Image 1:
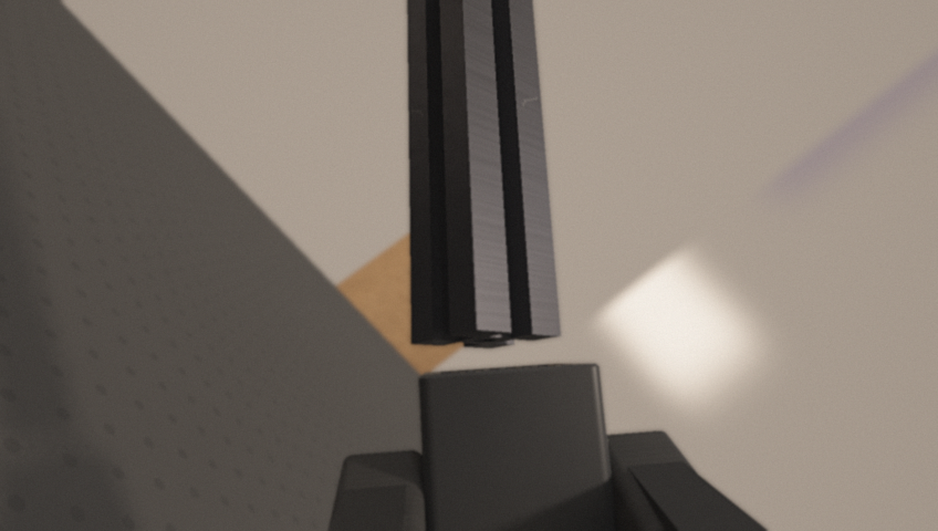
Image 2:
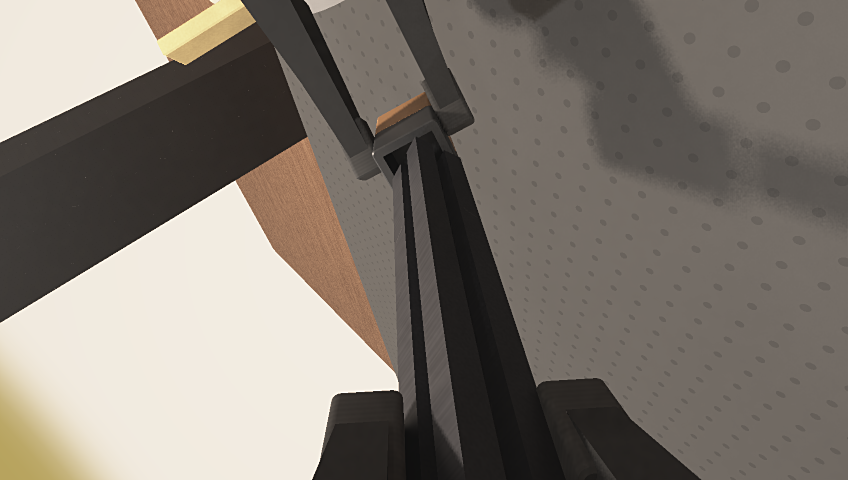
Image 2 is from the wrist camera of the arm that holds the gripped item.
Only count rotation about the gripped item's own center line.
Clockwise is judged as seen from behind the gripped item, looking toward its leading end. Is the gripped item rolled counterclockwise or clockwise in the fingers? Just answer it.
Clockwise

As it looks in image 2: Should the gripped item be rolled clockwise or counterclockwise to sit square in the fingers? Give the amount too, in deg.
Counterclockwise, 28 deg

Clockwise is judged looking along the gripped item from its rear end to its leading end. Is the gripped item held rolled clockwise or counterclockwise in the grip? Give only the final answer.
Clockwise
